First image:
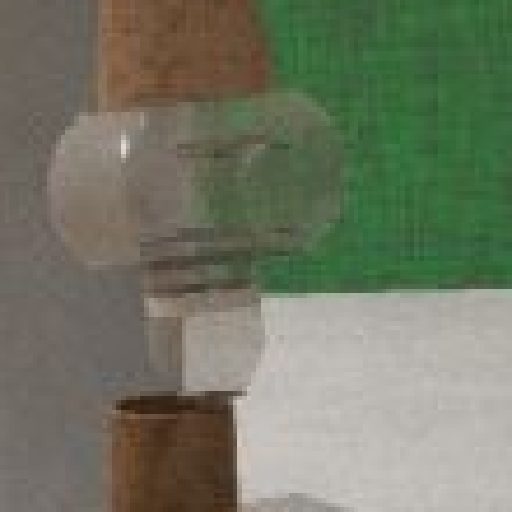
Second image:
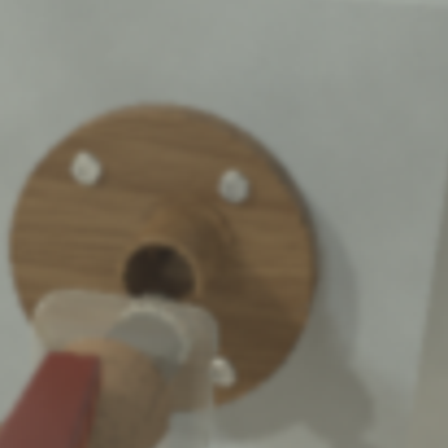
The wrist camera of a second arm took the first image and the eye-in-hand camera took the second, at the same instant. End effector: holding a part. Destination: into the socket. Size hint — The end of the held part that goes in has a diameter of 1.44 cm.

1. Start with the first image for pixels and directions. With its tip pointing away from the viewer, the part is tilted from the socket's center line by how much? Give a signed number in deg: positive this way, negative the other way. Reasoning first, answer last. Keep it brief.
If it were straight, the part would be seen about 79° from end-on
It's seen about 81° from end-on
Its rear end leans 81 - 79 = 2° away from the viewer, so its tip points toward the viewer
Final answer: -2

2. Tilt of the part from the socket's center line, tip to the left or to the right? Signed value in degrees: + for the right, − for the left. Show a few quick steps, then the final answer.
Tip at [212, 396]
50 mm back along its center line: [178, 11]
If it were straight, that would be at [193, 9]
The difference has a component of 15.4 px to the left
At about 8.11 px/mm, that's 15.4 / 8.11 = 1.9 mm
Its rear end leans asin(1.9 / 50) = 2° that way, so its tip points to the right
Final answer: 2

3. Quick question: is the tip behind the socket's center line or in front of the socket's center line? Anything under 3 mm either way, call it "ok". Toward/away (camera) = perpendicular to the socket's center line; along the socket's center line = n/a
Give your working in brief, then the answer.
The first image: tip at [212, 396], socket at [170, 403]
The second image: tip at [165, 321], socket at [158, 280]
Let g be the gap along the axis, d the offset away from the first image's camera, and s the offset to the right in the first image
s ≈ 5.5 mm
In the first image it looks 0.7 mm out along the axis: 0.98 g + 0.19 d = 0.7
In the second image it looks 5.8 mm out along the axis: 0.44 g - 0.9 d = 5.8
Solving: g = 1.8 mm, d = -5.6 mm
Final answer: in front
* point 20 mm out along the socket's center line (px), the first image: [162, 256]
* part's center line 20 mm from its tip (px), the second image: [136, 360]
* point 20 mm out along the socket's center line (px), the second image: [131, 321]
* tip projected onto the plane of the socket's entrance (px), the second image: [167, 317]
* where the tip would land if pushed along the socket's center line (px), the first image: [212, 409]
